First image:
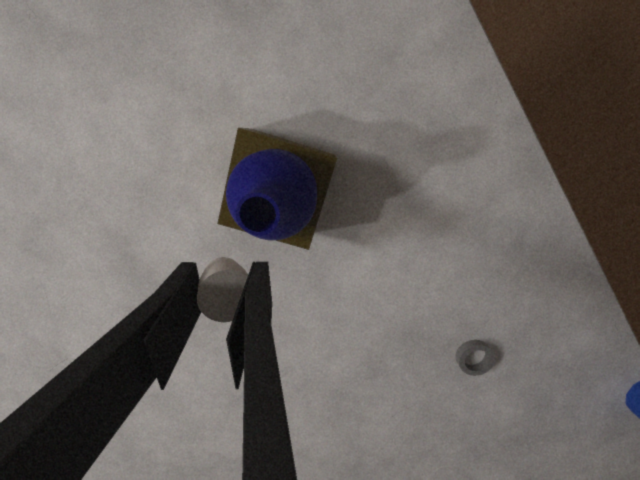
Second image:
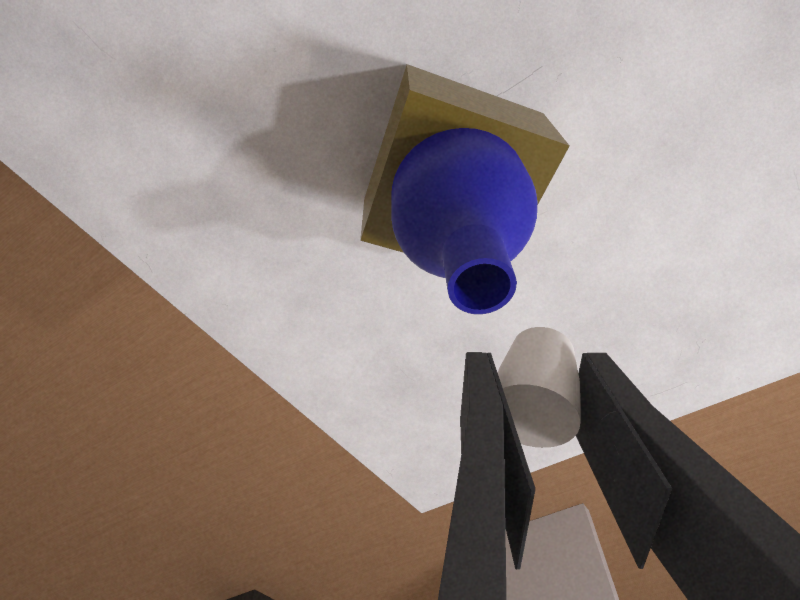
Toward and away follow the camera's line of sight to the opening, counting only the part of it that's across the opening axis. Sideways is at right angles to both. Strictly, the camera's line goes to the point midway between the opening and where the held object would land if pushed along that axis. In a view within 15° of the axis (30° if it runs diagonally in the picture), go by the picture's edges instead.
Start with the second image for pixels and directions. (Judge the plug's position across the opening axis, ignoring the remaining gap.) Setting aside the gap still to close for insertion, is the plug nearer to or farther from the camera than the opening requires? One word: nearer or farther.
nearer
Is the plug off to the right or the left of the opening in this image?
The right
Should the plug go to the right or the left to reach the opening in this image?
The left
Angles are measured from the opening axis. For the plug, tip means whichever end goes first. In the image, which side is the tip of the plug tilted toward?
Right
